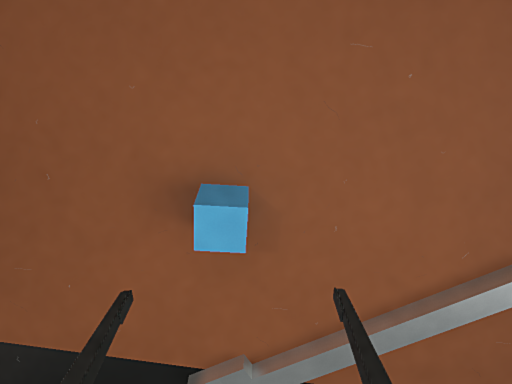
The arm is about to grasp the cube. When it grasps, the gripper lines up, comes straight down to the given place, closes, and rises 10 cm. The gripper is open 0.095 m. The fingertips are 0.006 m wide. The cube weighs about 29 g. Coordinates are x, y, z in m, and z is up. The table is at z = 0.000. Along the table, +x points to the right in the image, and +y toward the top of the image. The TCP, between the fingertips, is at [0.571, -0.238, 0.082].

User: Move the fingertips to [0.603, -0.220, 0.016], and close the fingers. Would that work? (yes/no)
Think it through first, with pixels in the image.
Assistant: Open fingertips: [213, 200] and [362, 198]
Their height above the table: 0.016 m
Way in: a finger hits the cube at [210, 215].
Answer: no
